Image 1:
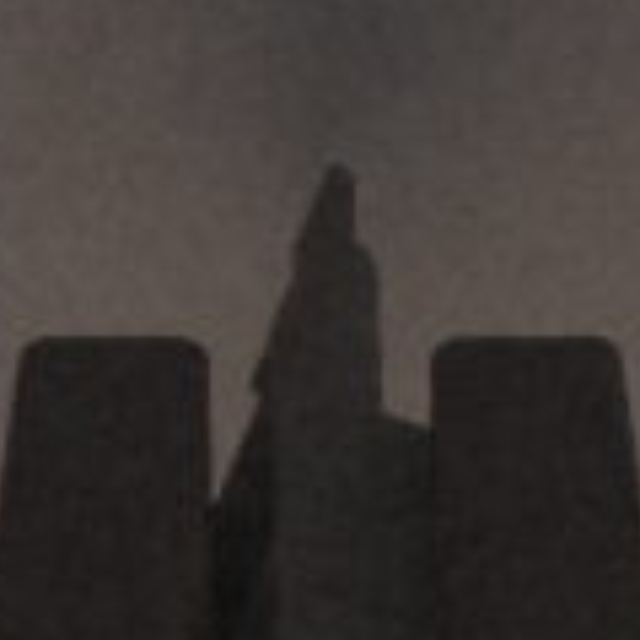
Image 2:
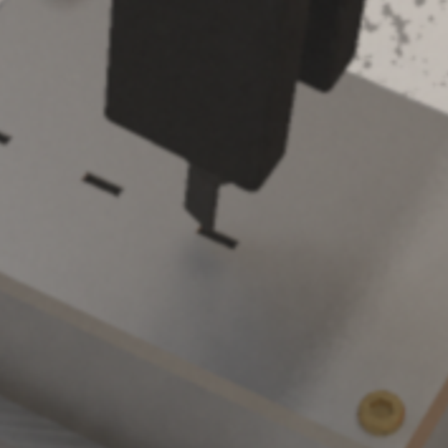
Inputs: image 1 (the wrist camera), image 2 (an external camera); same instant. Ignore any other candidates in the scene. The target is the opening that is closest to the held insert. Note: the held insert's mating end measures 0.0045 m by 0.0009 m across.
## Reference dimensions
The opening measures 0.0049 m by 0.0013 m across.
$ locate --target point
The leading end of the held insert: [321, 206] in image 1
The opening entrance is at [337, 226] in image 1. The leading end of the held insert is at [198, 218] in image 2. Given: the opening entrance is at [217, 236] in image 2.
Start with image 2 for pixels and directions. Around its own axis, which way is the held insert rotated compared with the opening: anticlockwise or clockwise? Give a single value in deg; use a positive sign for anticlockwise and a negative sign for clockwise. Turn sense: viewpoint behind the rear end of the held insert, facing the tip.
-21.1
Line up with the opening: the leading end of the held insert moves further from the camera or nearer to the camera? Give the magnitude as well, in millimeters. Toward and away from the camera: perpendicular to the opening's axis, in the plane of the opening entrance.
0.6 mm nearer
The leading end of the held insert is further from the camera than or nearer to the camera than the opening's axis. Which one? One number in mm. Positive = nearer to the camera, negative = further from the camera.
-0.6
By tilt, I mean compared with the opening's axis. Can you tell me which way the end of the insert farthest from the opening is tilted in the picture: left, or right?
Right
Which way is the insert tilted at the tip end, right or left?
Left
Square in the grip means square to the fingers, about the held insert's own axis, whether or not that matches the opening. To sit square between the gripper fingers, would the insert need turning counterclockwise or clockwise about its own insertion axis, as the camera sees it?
Counterclockwise
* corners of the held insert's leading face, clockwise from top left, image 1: [329, 159], [349, 166], [312, 252], [293, 245]
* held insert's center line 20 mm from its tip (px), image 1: [321, 420]
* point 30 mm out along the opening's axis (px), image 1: [310, 499]
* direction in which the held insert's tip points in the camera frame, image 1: [-0.01, -0.45, 0.89]
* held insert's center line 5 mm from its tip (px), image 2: [201, 194]
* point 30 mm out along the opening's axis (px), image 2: [210, 75]
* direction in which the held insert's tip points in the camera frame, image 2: [-0.11, 0.61, 0.79]
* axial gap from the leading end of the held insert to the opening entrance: 3.0 mm
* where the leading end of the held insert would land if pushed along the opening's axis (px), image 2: [199, 233]
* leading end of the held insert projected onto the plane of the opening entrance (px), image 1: [323, 183]
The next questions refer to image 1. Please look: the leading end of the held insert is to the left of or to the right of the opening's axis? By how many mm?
0.8 mm left
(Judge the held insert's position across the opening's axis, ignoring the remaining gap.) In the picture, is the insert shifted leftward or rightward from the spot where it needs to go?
It's shifted leftward.
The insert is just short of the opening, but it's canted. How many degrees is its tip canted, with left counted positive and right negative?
+2.8°
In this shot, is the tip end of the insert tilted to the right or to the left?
It's tilted to the left.
